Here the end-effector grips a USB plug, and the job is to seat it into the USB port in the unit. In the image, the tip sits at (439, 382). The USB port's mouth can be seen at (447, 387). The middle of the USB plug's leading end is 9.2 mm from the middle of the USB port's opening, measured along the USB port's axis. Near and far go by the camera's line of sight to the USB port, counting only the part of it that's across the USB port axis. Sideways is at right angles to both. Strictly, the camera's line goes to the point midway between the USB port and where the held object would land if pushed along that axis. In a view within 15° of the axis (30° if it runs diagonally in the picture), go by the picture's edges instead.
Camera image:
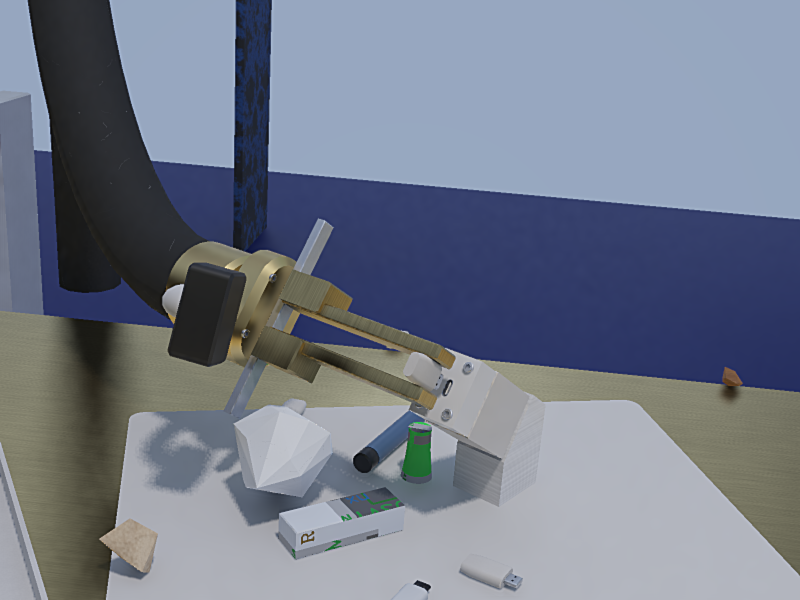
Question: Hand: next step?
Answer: It's lined up and straight, so slide it straight in.
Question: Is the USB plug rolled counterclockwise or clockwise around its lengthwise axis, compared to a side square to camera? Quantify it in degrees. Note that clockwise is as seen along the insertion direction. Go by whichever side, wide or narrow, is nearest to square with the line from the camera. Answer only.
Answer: Counterclockwise, 10 deg
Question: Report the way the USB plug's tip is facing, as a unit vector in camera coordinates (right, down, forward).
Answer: [0.48, 0.36, 0.80]
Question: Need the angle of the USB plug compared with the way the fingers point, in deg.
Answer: 90 deg
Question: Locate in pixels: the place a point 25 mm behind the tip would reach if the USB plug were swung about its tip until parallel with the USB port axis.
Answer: (416, 366)
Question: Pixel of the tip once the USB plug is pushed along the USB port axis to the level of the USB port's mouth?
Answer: (447, 387)
